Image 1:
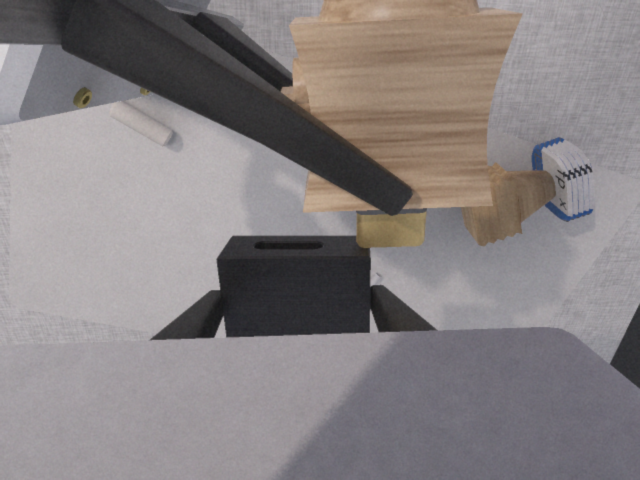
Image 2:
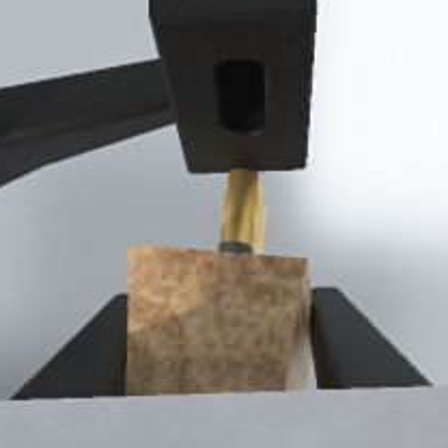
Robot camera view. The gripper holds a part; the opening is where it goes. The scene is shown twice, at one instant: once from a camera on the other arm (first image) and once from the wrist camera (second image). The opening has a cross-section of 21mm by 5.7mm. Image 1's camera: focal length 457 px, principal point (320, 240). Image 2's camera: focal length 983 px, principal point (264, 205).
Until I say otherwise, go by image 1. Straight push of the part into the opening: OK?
No. Swing the part's rear end 8 degrees farther from the camera, pivoting on its leading end. Twist it 3 degrees clockwise, as seen from its rear end. Move the part 30.6 mm left and 1.5 mm farther from the camera. Then guide it straight in.

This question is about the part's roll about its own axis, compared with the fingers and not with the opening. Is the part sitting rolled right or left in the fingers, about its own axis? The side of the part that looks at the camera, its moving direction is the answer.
right
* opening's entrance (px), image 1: (288, 245)
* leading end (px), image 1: (390, 243)
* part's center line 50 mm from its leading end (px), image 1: (396, 65)
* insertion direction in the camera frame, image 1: [0.03, 0.93, 0.38]
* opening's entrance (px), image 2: (241, 101)
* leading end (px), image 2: (248, 192)
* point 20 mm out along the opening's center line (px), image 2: (246, 261)
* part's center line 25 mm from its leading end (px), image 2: (229, 357)
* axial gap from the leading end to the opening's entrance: 0.7 mm
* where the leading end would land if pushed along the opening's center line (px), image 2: (248, 188)
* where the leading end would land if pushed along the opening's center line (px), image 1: (390, 245)

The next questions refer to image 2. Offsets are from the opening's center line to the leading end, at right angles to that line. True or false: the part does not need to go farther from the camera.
True
